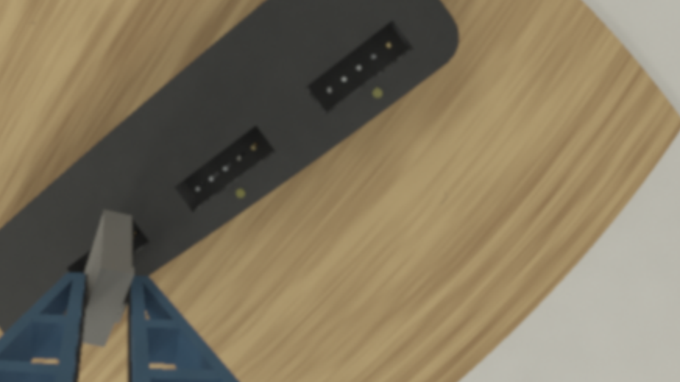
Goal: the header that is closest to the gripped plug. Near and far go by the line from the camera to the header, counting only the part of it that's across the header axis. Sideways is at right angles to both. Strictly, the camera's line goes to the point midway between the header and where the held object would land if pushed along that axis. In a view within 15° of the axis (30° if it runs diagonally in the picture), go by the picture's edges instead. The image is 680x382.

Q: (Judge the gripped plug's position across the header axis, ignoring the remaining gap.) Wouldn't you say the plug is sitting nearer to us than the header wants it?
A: Yes

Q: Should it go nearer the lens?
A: No

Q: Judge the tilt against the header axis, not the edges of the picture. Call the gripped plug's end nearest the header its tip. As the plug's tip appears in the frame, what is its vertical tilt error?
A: Tip tilted up

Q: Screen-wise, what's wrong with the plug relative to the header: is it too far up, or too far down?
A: It's too far up on the screen.

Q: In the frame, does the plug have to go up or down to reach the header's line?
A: It has to go down in the frame.

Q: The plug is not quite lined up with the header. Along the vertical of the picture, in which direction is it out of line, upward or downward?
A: Upward

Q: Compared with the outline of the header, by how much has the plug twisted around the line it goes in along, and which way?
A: Anticlockwise, 31°.

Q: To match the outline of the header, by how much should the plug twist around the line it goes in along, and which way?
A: Clockwise, 31°.

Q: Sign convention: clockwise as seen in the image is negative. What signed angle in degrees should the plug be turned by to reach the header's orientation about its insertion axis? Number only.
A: -31

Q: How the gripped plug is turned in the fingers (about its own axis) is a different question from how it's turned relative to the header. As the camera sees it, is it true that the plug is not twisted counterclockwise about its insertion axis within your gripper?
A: Yes

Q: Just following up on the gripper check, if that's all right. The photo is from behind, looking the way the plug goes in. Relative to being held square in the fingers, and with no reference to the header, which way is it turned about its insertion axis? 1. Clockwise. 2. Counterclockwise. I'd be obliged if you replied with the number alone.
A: 1
